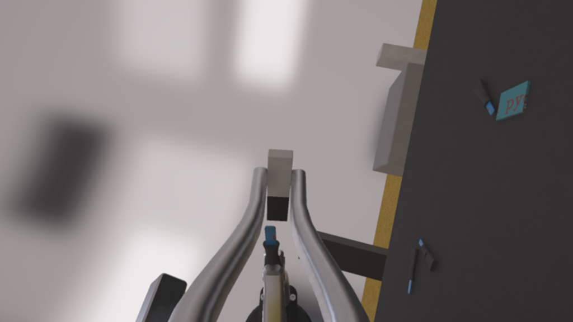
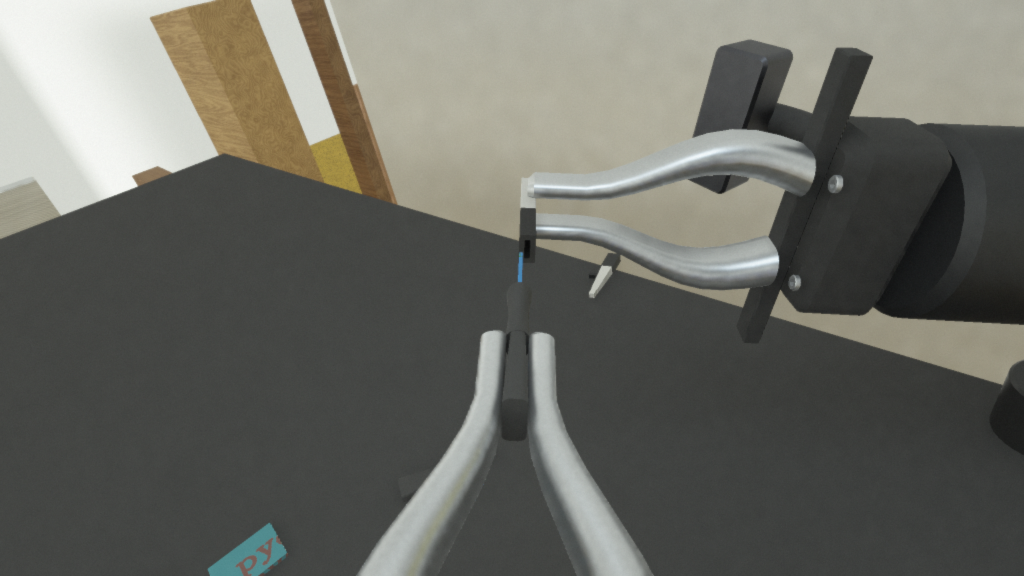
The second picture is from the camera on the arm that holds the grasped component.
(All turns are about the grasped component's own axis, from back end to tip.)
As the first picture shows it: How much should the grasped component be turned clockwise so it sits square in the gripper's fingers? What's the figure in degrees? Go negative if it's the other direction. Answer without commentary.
0
